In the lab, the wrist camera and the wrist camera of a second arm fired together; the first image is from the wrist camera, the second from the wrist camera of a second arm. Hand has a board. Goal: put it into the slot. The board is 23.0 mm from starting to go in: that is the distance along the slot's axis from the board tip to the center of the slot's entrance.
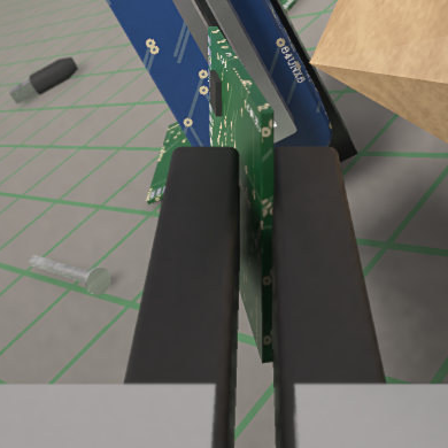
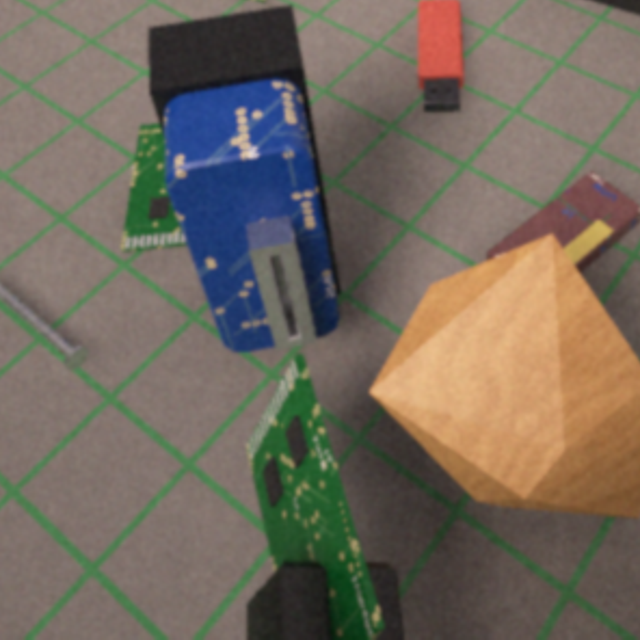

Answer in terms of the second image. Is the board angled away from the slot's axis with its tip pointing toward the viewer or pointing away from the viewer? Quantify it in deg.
away, 1°
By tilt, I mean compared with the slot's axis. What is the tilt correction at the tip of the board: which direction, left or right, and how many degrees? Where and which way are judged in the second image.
Right, 7°
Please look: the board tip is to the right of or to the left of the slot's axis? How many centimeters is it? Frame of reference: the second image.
left, 0.49 cm
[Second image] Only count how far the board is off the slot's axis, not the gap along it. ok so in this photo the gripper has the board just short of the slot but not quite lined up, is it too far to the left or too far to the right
too far to the left
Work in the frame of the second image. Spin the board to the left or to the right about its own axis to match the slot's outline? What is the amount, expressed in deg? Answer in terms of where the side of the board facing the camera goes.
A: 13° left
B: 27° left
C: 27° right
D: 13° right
B
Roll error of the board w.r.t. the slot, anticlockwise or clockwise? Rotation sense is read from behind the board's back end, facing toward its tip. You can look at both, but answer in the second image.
clockwise
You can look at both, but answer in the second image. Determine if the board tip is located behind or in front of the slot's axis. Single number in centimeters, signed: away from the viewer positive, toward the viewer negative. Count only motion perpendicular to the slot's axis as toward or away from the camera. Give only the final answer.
+0.06
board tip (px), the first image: [213, 115]
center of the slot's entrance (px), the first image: [233, 61]
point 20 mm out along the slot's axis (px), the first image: [237, 95]
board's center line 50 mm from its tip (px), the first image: [267, 239]
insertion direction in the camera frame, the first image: [-0.06, -0.26, 0.96]
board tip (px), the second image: [273, 401]
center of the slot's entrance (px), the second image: [285, 299]
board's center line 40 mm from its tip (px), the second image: [326, 606]
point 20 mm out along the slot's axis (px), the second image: [295, 381]
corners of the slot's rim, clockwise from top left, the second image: [269, 257], [279, 255], [298, 337], [290, 339]
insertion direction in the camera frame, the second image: [-0.21, -0.69, 0.69]
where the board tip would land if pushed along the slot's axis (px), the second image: [262, 304]
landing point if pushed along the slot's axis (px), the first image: [212, 73]
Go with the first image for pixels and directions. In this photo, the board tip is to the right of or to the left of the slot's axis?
left
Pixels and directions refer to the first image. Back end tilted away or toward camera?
toward
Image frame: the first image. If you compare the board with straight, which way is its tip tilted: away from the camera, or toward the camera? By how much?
Away from the camera, 3 degrees
